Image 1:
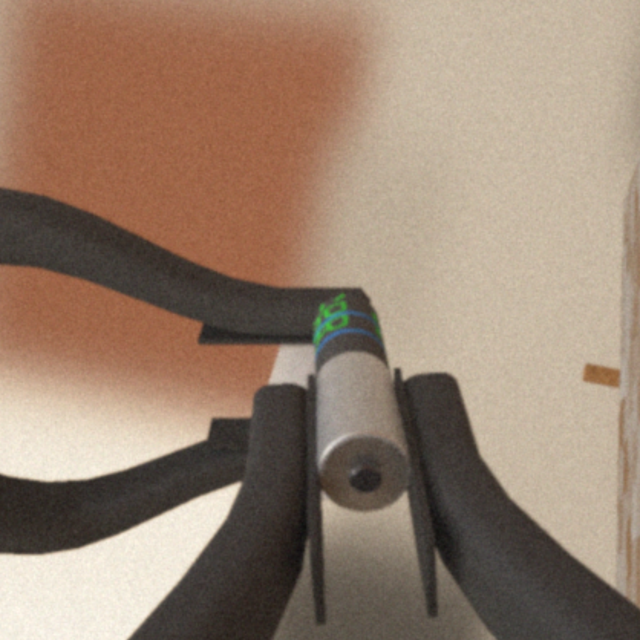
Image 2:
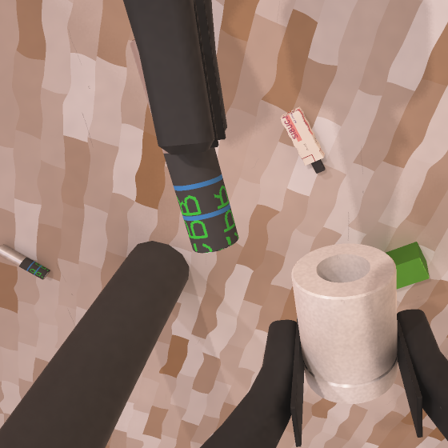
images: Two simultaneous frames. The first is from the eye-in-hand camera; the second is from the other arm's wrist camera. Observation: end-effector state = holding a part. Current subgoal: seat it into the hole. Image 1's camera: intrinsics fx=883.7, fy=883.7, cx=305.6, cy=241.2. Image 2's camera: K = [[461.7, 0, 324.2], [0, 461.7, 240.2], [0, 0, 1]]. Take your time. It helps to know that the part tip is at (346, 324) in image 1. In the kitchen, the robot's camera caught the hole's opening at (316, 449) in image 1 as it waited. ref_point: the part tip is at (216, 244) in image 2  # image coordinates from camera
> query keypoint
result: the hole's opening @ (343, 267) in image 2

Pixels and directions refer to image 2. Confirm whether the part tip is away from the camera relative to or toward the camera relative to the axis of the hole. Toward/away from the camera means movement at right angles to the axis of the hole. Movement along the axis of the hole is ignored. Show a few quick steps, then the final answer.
Image 2: tip at (216, 244), hole at (343, 267)
Image 1: tip at (346, 324), hole at (316, 449)
Let g be the gap along the axis, d the offset away from image 2's camera, and s the offset to the right in image 2
s ≈ -27.2 mm
In image 2 it looks 7.3 mm out along the axis: 0.85 g + 0.51 d + 0.08 s = 7.3
In image 1 it looks 0.9 mm across the axis (right is positive): 0.95 d + 0.3 s = 0.9
Solving: g = 5.4 mm, d = 9.5 mm
So: away
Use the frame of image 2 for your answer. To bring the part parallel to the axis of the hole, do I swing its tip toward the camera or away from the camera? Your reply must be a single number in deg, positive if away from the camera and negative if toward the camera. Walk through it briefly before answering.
If it were straight, the part would be seen about 64° from end-on
It's seen about 73° from end-on
Its back end leans 73 - 64 = 9° away from the camera, so its tip points toward the camera
So: +9
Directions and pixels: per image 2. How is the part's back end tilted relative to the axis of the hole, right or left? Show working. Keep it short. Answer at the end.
Tip at (216, 244)
20 mm back along its center line: (191, 158)
If it were straight, that would be at (197, 160)
The difference has a component of 7.7 px left
At about 4.87 px/mm, that's 7.7 / 4.87 = 1.6 mm
Its back end leans asin(1.6 / 20) = 5° that way, so its tip points right
So: left
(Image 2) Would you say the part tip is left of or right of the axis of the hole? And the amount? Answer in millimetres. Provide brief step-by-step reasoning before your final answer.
Tip at (216, 244), hole at (343, 267)
Gap along the axis ≈ 5.4 mm
Pushed straight in, it lands at (220, 264)
Its miss has a component of 120.6 px left
Scale that way ≈ 4.44 px/mm
Offset = 120.6 / 4.44 = 27.2 mm
So: left, 27.2 mm
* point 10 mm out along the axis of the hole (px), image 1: (309, 485)
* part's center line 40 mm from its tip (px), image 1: (362, 455)
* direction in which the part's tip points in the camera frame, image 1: [0.00, -0.29, 0.96]
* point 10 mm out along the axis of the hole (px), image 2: (340, 227)
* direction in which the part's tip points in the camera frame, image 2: [0.18, 0.92, 0.34]
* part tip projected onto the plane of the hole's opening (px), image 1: (349, 308)
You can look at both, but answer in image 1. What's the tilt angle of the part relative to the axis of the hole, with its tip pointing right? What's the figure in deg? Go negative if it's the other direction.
-6
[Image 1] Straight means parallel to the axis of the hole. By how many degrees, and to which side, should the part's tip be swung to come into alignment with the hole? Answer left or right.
6 degrees, right
